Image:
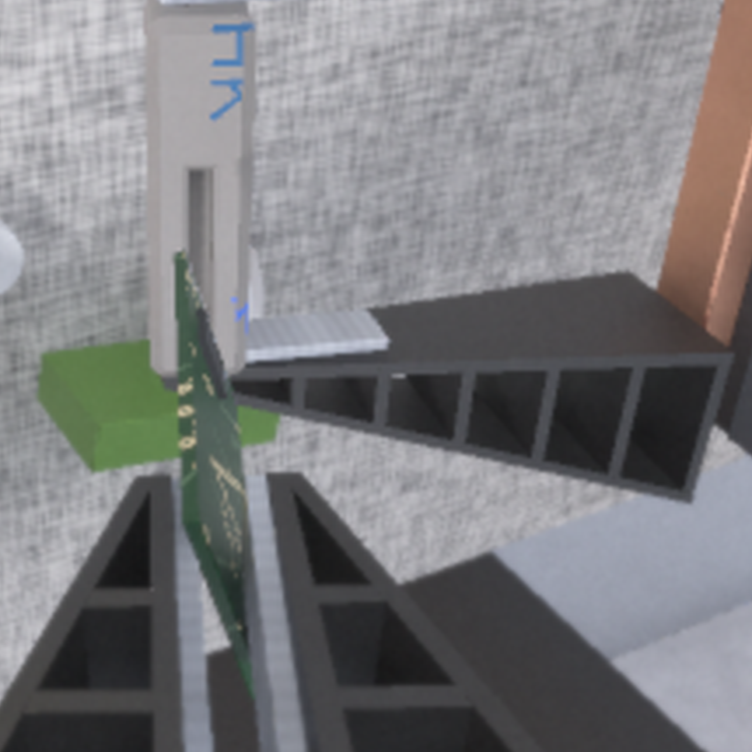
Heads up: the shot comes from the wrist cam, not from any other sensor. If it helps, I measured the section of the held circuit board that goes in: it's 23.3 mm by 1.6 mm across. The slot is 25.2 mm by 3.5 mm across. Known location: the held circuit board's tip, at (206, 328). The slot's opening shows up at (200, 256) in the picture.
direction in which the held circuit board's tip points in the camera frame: [0.02, -0.60, 0.80]
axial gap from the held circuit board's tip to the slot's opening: 20 mm

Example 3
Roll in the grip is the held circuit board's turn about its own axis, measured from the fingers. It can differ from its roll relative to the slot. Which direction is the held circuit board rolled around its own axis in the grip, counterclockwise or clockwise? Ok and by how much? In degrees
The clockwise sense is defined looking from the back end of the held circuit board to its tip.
counterclockwise, 17.7 deg

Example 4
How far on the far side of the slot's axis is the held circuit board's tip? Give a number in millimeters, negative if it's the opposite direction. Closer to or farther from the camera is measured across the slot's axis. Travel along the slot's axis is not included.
2

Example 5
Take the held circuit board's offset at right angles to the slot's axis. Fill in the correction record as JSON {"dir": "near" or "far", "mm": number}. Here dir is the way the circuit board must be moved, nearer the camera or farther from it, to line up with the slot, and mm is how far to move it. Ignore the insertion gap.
{"dir": "near", "mm": 2}
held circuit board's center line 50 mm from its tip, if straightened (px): (229, 542)
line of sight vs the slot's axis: 21.7 deg

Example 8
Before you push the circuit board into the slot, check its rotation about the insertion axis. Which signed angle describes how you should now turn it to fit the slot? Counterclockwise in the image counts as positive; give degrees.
-17.6°

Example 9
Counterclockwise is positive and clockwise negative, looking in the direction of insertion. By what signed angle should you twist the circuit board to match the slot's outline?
-17.6°

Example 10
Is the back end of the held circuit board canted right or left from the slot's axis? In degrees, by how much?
left, 1.0 deg

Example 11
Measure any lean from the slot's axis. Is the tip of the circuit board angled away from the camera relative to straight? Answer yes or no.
no

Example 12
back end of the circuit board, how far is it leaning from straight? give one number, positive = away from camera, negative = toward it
+2.6°
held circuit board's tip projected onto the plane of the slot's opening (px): (199, 271)
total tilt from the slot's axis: 2.7 deg
